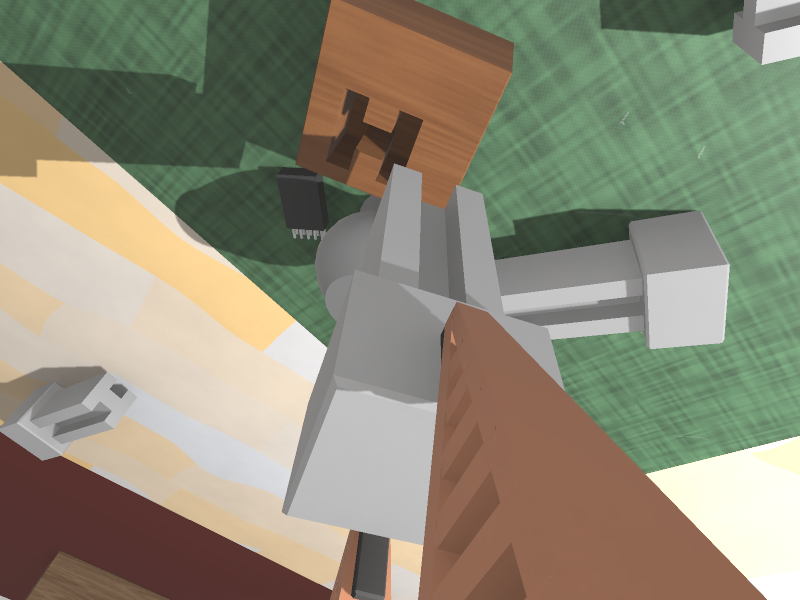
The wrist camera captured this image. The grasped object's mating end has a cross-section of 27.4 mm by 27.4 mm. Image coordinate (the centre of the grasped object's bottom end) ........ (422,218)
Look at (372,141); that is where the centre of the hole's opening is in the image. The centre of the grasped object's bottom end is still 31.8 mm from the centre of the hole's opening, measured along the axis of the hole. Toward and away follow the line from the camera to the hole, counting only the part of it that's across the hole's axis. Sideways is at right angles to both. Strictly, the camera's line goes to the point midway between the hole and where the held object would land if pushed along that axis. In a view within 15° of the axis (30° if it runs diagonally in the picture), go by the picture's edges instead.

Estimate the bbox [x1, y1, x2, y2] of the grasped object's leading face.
[367, 166, 481, 263]
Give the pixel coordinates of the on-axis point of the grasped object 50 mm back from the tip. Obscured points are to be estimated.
(419,324)
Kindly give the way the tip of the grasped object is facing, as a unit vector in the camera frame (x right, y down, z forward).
[0.05, -0.61, 0.79]
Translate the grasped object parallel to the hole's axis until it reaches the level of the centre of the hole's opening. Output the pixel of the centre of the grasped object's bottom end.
(436,172)
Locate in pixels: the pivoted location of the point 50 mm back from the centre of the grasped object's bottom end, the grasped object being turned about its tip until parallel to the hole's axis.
(390,327)
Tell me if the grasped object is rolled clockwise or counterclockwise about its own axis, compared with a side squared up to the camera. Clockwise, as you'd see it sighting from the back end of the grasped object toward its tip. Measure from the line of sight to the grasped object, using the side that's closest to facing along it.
clockwise
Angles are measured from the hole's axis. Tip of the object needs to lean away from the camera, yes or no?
No
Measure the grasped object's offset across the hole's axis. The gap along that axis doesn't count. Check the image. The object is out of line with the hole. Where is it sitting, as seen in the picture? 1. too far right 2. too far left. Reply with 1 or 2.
1
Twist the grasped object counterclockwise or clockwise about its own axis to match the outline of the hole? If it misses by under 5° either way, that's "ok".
ok
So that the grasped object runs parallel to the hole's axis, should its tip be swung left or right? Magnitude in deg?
right, 6.6°
